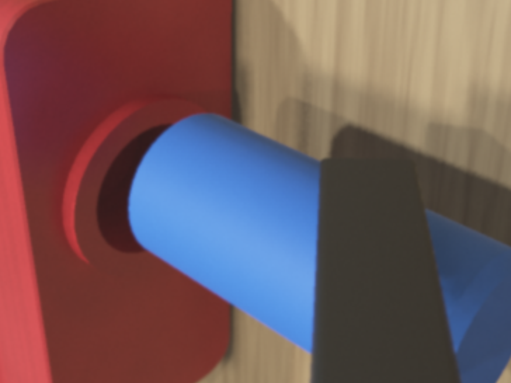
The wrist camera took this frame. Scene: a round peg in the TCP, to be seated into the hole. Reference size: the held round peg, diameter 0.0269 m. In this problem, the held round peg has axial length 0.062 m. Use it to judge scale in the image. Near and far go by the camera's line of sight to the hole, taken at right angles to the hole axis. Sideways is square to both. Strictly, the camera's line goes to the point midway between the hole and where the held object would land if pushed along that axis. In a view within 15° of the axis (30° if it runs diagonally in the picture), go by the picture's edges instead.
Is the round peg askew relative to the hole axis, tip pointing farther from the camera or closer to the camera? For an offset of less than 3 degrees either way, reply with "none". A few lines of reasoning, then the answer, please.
If it were straight, the round peg would be seen about 50° from end-on
It's seen about 49° from end-on
Its tail end leans 50 - 49 = 1° closer to the camera, so its tip points farther from the camera
So: none
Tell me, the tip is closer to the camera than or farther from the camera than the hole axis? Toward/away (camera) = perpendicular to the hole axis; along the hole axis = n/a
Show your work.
Tip at (183, 181), hole at (154, 189)
Gap along the axis ≈ 14.8 mm
Pushed straight in, it lands at (129, 152)
Its miss has a component of 39.6 px closer to the camera
Scale that way ≈ 3.51 px/mm
Offset = 39.6 / 3.51 = 11.3 mm
So: Closer
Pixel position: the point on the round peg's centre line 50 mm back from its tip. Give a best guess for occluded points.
(415, 307)
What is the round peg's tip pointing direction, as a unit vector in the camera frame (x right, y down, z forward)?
[-0.75, -0.35, 0.57]
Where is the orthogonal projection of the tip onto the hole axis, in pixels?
(205, 219)
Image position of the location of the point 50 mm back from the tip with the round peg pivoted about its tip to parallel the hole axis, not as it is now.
(418, 310)
